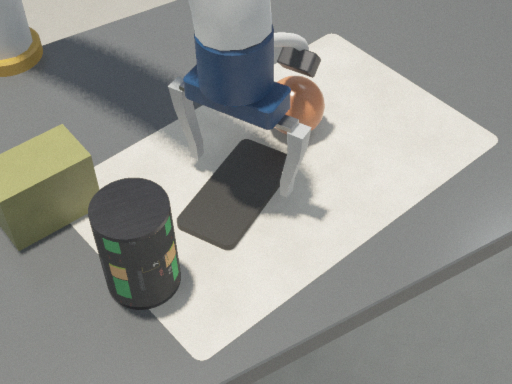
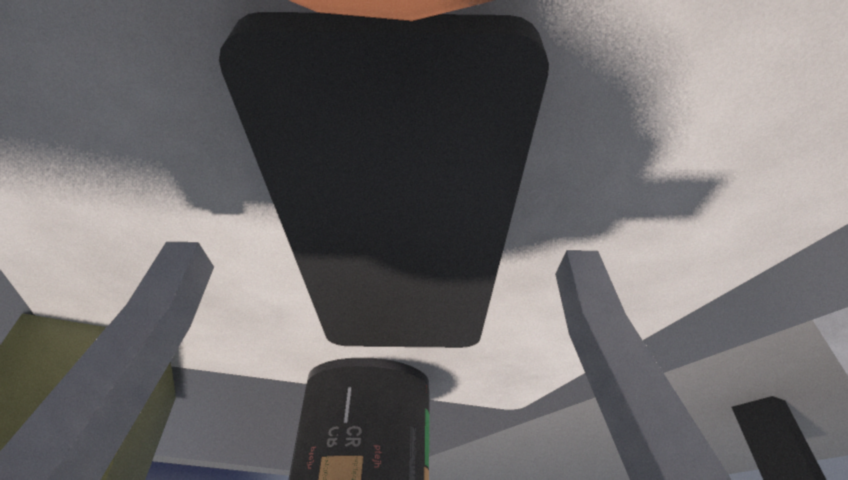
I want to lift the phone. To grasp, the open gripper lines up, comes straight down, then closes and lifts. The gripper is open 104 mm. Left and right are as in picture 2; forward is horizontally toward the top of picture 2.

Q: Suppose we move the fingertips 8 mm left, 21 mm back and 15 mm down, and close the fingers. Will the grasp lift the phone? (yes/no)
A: yes

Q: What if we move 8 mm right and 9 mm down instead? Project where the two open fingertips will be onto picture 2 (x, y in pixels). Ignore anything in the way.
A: [242, 232] and [580, 240]

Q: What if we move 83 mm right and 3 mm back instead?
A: [490, 262] and [835, 270]

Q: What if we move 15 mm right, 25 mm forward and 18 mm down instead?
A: [245, 146] and [624, 156]

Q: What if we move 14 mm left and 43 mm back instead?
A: [214, 323] and [492, 328]

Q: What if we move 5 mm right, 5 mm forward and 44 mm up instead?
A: [155, 401] and [629, 409]

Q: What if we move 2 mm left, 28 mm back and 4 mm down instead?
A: [237, 292] and [531, 298]

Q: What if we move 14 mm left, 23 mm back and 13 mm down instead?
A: [206, 265] and [497, 271]
